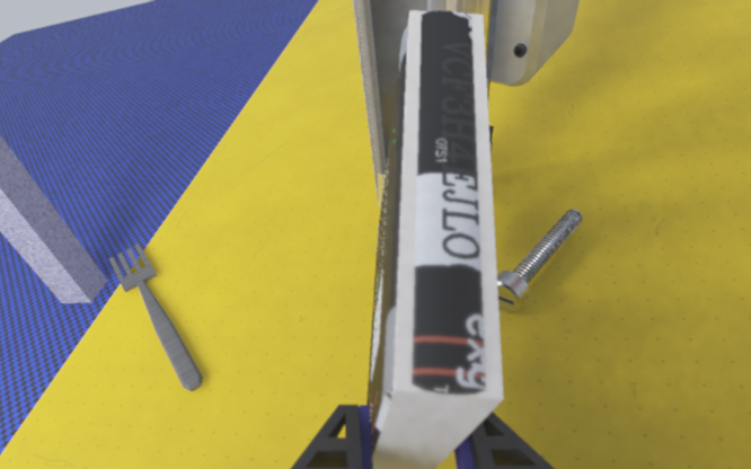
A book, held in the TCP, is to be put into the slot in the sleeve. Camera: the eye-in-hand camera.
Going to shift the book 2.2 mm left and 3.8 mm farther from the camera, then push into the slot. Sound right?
Not yet. Tilt the book's rear end 5 deg right and 8 deg closer to the camera, pivoting on its leading end. Turn it 10 deg counterclockwise, as seen from its rear end. Then make that move, and guide it straight in.
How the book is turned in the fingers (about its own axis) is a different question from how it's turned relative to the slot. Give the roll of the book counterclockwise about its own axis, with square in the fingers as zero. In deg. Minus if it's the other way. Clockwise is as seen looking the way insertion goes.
0
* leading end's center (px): [417, 159]
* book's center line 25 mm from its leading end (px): [415, 234]
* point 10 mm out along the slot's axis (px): [405, 115]
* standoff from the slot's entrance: 36.0 mm
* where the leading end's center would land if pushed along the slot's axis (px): [410, 84]
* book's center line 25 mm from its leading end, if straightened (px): [422, 224]
